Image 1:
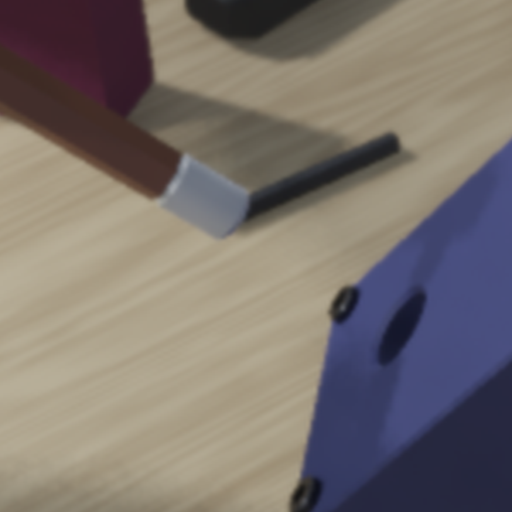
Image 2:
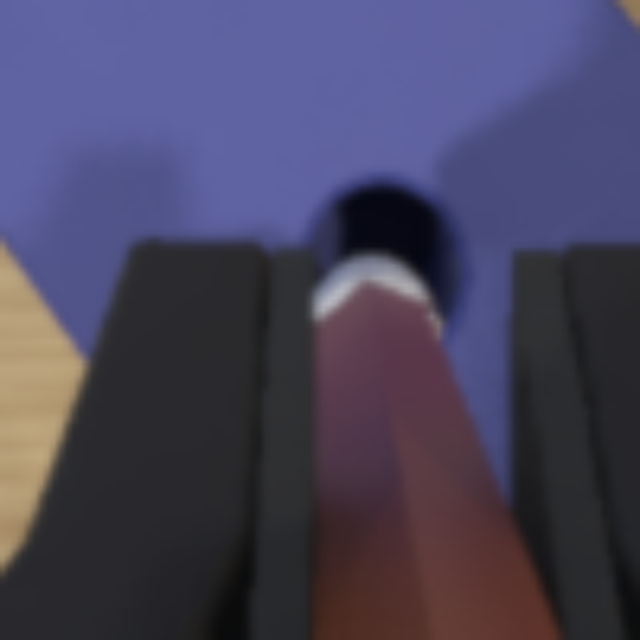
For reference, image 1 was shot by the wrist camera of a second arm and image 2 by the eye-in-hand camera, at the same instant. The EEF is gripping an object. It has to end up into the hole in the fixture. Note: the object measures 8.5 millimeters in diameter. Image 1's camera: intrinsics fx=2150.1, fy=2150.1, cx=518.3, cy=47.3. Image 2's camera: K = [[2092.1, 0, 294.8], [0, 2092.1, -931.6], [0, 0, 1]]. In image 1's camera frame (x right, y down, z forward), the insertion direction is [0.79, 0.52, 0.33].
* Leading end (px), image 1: [236, 218]
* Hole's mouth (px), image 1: [397, 326]
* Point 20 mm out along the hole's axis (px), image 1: [289, 262]
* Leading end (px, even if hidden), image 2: [371, 326]
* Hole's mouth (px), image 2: [384, 272]
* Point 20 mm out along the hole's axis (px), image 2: [390, 302]
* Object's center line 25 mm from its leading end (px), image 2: [382, 384]
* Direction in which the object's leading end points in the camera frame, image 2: [0.01, 0.41, 0.91]
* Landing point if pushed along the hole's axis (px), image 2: [364, 276]
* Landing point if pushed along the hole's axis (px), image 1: [401, 317]

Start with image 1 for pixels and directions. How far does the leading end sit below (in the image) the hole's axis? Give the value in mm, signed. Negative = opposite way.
-1.5

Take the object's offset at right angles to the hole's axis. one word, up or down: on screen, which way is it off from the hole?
up

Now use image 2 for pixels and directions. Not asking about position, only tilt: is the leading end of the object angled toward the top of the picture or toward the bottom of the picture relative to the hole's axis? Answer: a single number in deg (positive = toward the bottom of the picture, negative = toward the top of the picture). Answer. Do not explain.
0.0
